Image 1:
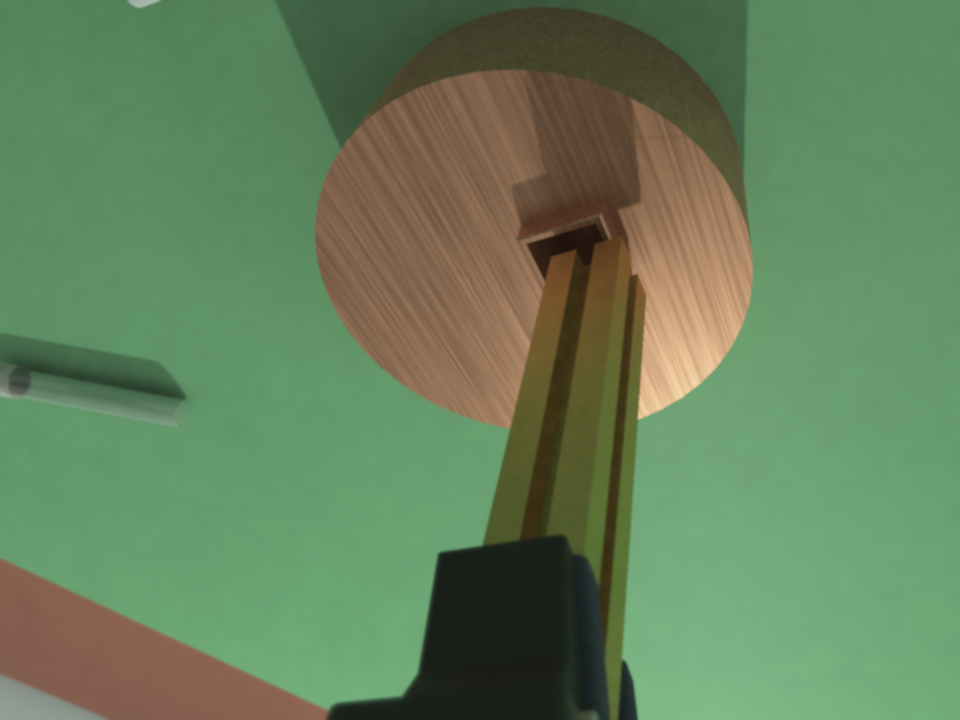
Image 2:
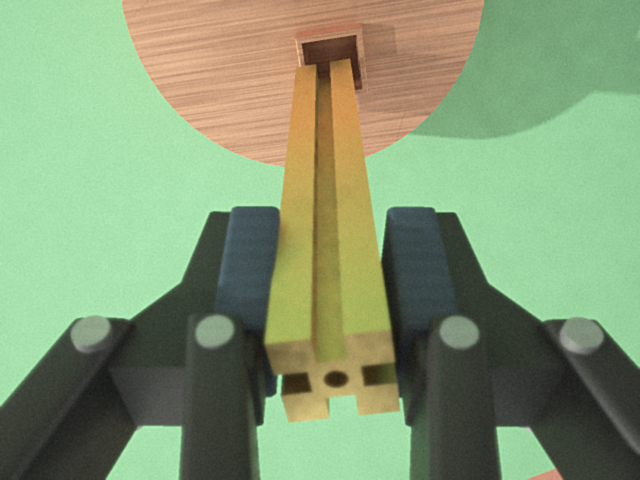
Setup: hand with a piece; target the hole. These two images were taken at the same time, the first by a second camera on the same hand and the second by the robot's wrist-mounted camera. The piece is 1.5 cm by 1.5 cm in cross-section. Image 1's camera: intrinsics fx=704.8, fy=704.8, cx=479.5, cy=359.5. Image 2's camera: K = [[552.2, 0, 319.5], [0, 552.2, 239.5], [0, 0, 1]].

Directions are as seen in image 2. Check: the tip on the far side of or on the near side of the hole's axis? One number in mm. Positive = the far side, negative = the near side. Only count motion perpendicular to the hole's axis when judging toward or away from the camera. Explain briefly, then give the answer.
Image 2: tip at (327, 89), hole at (332, 66)
Image 1: tip at (598, 275), hole at (573, 263)
Let g be the gap along the axis, d the offset away from image 2's camera, and s the offset to the right in image 2
s ≈ -1.9 mm
In image 2 it looks 6.0 mm out along the axis: 0.3 g + 0.95 d + 0.02 s = 6.0
In image 1 it looks 1.6 mm out along the axis: 0.58 g - 0.34 d - 0.74 s = 1.6
Solving: g = 3.4 mm, d = 5.3 mm
Answer: +5.3
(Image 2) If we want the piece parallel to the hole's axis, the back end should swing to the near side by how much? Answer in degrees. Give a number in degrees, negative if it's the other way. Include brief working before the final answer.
Tip at (327, 89)
50 mm back along its center line: (329, 171)
If it were straight, that would be at (329, 171)
The difference has a component of 0.0 px to the far side
At about 4.29 px/mm, that's 0.0 / 4.29 = 0.0 mm
Its back end leans asin(0.0 / 50) = 0° that way
Answer: 0
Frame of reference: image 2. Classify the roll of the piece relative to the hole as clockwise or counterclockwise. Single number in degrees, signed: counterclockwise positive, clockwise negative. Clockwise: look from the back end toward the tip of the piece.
+1
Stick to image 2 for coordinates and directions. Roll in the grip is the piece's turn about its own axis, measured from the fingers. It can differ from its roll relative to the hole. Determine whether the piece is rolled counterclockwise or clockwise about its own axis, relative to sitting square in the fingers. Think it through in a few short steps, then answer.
Across its tip, its midline runs from (300, 93) to (353, 85)
Square in the fingers, that would run from (300, 89) to (353, 89)
So it's rolled about 9° counterclockwise
Answer: counterclockwise
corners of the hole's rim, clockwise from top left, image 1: (525, 243), (595, 223), (621, 282), (554, 299)
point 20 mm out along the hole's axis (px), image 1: (561, 324)
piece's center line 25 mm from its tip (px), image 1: (586, 358)
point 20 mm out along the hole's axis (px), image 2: (334, 91)
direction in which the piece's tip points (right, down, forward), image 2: [0.00, -0.57, 0.82]
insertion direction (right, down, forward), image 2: [0.00, -0.57, 0.82]
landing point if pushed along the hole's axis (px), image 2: (326, 85)
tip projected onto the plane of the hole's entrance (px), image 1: (600, 266)
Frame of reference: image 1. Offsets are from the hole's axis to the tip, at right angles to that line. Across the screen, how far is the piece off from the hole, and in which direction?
5.5 mm to the right
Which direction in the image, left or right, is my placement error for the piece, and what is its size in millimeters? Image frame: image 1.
Right, 5.5 mm
